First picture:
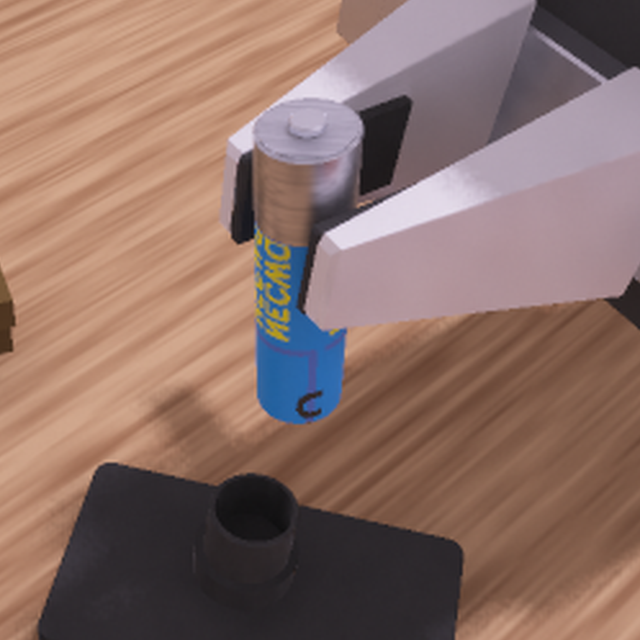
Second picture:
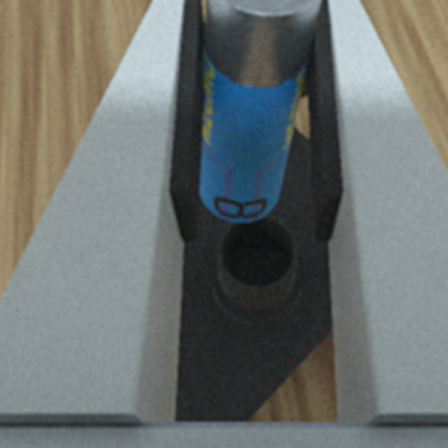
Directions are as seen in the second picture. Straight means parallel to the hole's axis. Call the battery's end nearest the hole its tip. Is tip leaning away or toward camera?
toward
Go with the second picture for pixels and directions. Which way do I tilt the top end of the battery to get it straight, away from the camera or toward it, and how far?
Toward the camera, 5 degrees
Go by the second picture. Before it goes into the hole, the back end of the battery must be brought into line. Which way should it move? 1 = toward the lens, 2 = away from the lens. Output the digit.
1
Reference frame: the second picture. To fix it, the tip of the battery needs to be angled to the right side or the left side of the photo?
It needs to be angled to the right side.
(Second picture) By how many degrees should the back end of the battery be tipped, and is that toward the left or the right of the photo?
5°, toward the left.
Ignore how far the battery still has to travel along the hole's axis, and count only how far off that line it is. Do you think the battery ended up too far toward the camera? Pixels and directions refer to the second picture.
Yes
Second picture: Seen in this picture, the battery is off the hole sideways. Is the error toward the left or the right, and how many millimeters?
Toward the left, 3.3 mm
